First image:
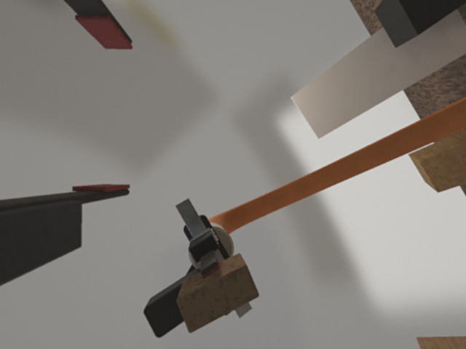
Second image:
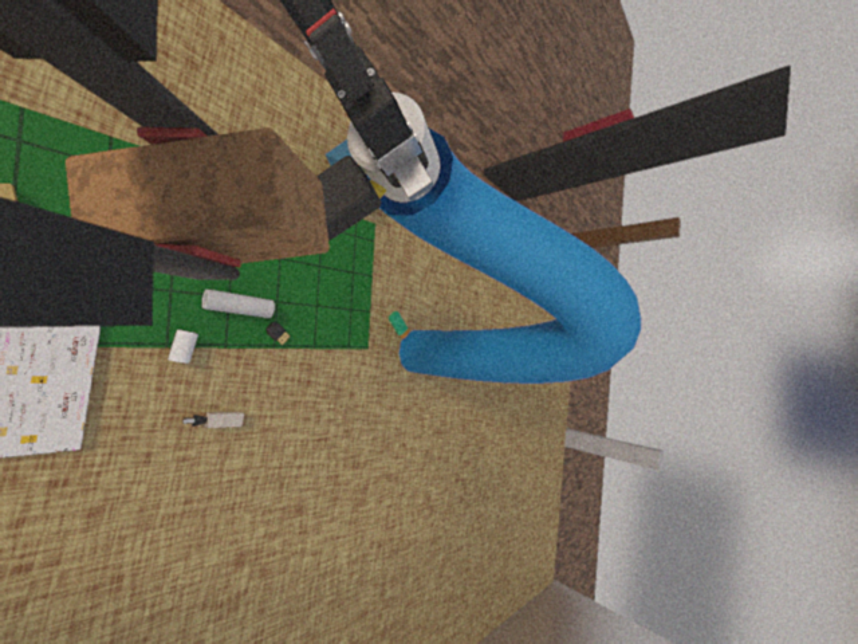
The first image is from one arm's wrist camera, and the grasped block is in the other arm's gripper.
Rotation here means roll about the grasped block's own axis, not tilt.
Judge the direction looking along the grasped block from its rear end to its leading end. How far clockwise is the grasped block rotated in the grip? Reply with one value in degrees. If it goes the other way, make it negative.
-8
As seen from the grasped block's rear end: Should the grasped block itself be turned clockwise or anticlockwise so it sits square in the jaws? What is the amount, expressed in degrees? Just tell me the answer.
clockwise, 8 degrees
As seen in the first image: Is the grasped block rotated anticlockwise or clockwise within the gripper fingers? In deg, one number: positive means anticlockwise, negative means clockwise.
-8
